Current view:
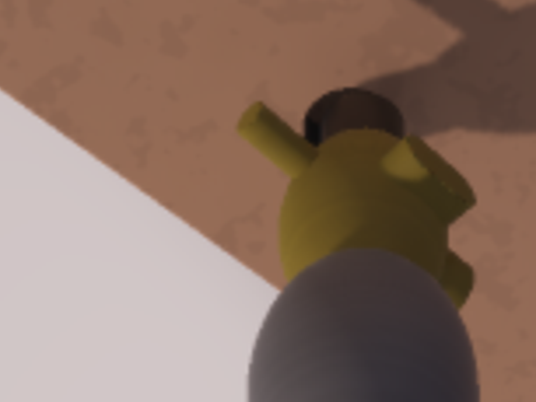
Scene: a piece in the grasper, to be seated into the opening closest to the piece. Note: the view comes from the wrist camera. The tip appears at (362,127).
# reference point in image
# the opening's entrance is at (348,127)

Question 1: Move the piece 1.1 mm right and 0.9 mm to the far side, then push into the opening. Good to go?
Not yet. That move goes the wrong way. Tilt the piece's back end 3.2 degrees right and 4.7 degrees to the far side, pivoting on its tip. Shift the piece 1.1 mm left and 0.9 mm to the far side. Then push it straight in.
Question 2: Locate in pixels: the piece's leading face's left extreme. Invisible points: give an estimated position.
(321,131)
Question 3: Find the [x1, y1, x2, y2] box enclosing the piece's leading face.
[321, 90, 404, 163]
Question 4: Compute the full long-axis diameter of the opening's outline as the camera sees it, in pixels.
93
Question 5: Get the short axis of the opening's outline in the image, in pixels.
78
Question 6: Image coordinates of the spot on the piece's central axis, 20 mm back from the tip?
(362,273)
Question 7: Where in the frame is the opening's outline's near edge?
(344,88)
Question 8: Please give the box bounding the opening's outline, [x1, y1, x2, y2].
[302, 87, 395, 166]
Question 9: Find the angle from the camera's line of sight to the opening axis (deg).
34.9
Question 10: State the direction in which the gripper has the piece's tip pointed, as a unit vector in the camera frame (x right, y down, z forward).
[0.03, -0.68, 0.73]
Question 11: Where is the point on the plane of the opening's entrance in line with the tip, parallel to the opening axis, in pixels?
(361,116)
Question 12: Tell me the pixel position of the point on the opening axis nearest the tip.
(350,138)
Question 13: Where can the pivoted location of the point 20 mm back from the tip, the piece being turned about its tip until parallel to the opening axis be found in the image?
(380,290)
